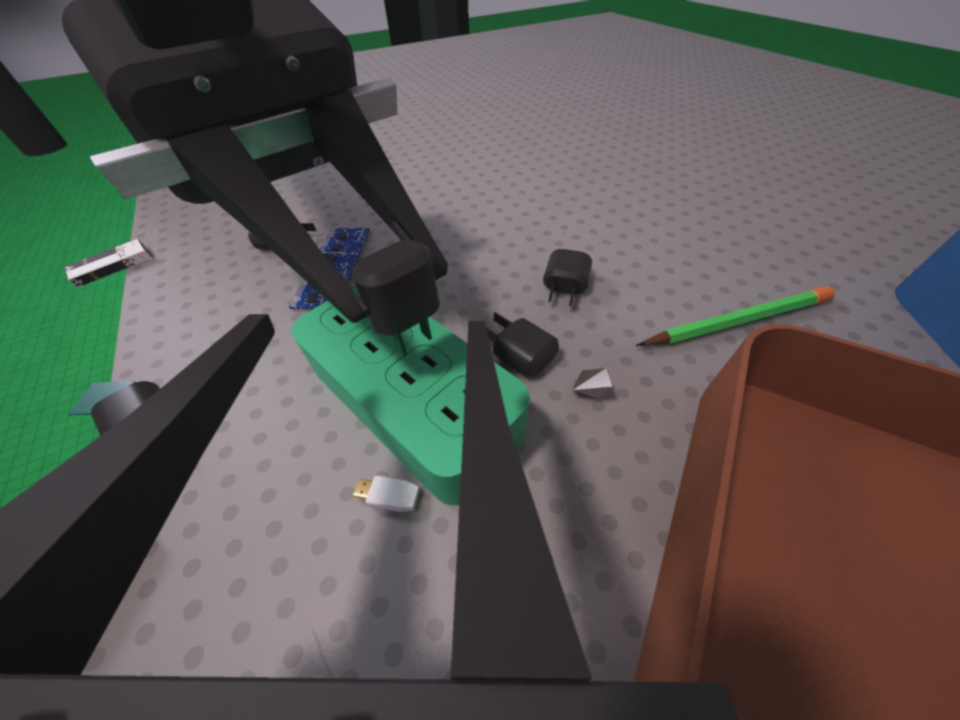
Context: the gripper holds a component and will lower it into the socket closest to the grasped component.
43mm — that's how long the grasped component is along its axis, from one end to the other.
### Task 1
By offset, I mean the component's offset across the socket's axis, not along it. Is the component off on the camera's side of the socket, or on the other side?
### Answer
the other side
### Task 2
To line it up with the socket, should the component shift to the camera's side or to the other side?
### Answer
the camera's side
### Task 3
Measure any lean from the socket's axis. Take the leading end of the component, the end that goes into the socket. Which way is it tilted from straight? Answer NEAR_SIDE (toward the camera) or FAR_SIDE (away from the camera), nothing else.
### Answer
NEAR_SIDE
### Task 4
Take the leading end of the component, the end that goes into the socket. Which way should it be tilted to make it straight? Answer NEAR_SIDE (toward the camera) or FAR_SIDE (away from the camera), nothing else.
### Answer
FAR_SIDE
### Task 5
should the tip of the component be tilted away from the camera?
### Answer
yes
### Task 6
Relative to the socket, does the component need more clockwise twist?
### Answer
No.
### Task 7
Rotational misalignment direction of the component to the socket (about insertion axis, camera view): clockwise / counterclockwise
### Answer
clockwise
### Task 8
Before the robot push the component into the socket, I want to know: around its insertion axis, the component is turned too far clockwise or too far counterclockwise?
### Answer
Too far clockwise
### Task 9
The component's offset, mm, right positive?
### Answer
1.0 mm
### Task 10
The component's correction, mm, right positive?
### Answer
-1.0 mm
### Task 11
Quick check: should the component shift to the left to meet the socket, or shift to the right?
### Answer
It should shift to the left.
